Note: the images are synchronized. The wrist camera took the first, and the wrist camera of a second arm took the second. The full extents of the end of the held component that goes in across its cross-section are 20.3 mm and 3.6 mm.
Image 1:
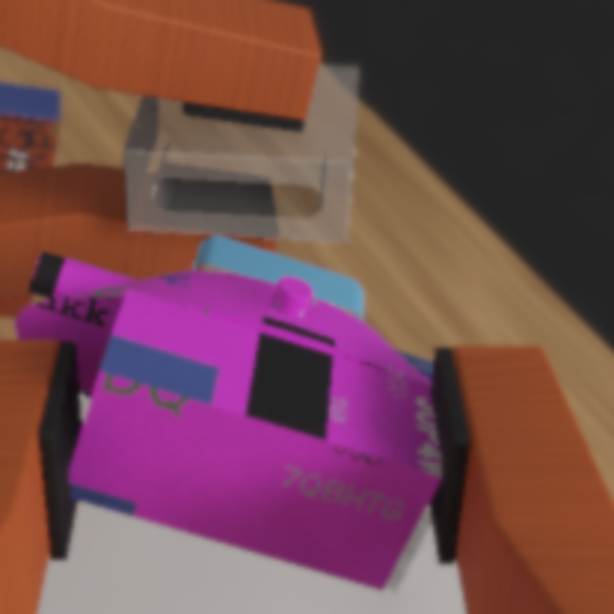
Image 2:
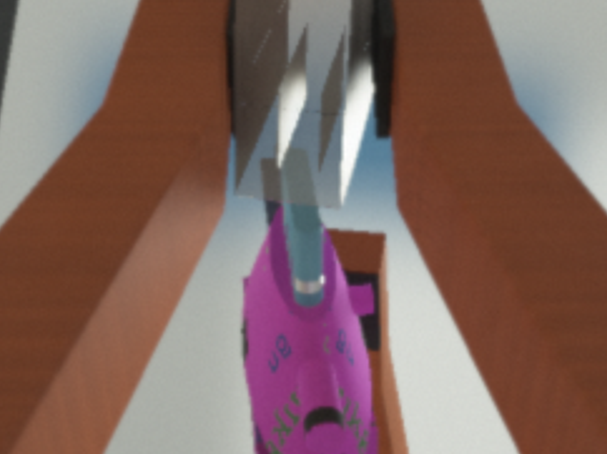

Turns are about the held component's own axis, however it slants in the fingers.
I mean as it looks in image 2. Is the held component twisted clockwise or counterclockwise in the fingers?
counterclockwise
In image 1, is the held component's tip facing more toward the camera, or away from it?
away
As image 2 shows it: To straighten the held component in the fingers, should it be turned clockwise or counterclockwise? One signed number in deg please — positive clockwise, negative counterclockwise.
17
